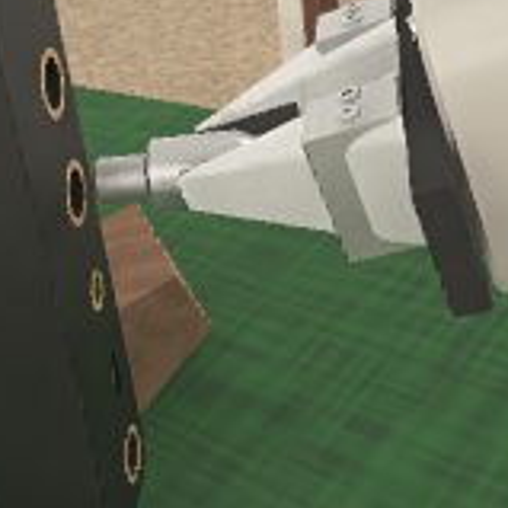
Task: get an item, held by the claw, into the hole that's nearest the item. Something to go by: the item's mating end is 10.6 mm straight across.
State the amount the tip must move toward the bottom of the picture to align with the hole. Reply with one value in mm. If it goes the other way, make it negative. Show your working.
Tip at [95, 182], hole at [76, 193]
Gap along the axis ≈ 3.4 mm
Pushed straight in, it lands at [81, 183]
Its miss has a component of 9.1 px toward the top of the picture
Scale that way ≈ 4.45 px/mm
Offset = 9.1 / 4.45 = 2.0 mm
Final answer: 2.0
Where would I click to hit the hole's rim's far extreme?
[83, 192]
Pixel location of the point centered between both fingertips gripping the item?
[191, 167]
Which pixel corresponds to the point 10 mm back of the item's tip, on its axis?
[138, 178]
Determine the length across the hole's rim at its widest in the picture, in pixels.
51 px
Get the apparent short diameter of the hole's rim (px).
15 px
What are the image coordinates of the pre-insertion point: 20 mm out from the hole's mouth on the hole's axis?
[164, 188]
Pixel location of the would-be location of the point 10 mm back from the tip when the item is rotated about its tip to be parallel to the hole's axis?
[138, 180]
